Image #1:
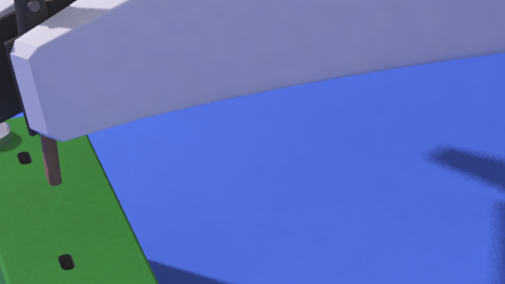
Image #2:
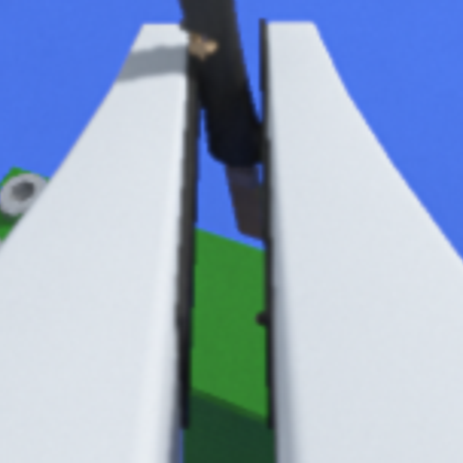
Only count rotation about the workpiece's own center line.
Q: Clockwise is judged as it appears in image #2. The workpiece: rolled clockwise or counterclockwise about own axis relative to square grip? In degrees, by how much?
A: Clockwise, 28°
